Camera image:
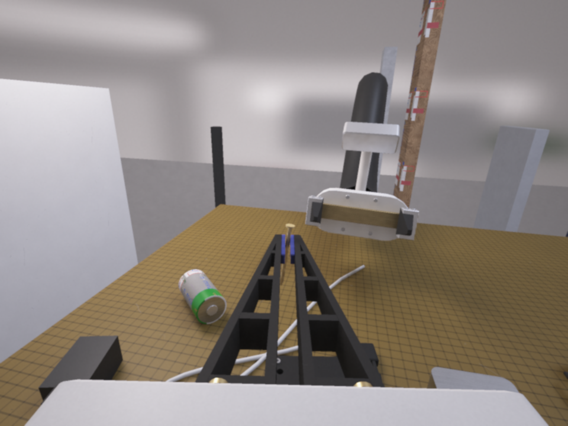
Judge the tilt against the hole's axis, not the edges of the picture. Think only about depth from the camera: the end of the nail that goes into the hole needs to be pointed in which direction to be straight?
Away from the camera

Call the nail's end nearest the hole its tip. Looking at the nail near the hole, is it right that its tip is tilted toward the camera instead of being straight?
Yes

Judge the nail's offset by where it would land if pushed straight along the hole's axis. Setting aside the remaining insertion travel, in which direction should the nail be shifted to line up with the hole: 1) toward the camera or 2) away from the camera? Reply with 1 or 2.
1

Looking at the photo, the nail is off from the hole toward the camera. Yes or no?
No

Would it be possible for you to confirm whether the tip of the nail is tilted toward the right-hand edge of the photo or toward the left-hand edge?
It is tilted toward the left-hand edge.
